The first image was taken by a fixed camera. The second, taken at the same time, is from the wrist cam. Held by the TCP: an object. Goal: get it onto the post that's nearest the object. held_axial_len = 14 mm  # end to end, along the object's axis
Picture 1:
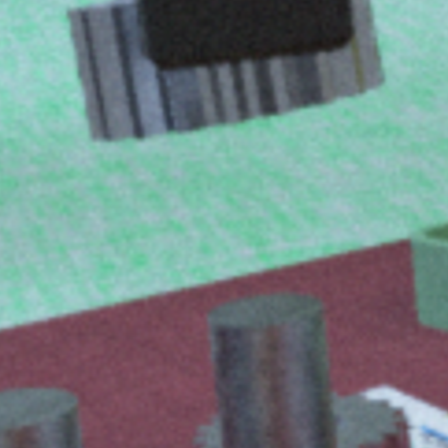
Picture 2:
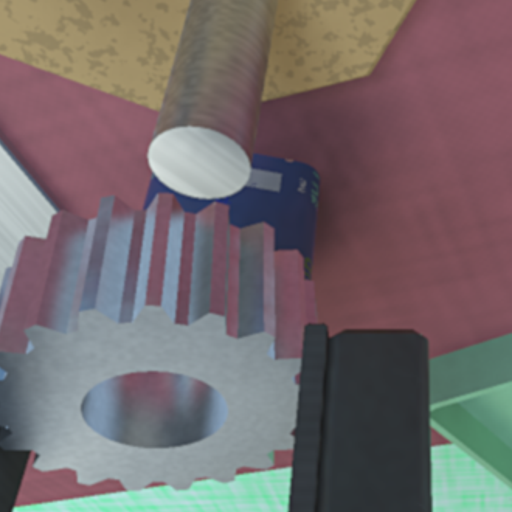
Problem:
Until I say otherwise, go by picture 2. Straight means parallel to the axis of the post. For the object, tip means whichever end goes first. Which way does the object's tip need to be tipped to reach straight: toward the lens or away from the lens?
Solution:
Toward the lens, by 6°.
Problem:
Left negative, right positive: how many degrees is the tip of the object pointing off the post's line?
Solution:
-5°
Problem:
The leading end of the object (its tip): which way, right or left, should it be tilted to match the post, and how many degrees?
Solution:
Right, 5°
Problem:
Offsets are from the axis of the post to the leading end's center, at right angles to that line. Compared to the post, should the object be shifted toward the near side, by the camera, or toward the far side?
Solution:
Toward the far side, 0.8 mm.
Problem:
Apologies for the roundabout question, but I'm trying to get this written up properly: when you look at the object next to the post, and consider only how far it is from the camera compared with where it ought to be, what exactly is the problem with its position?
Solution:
It's too close to the camera
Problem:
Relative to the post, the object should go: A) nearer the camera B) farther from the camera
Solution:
B
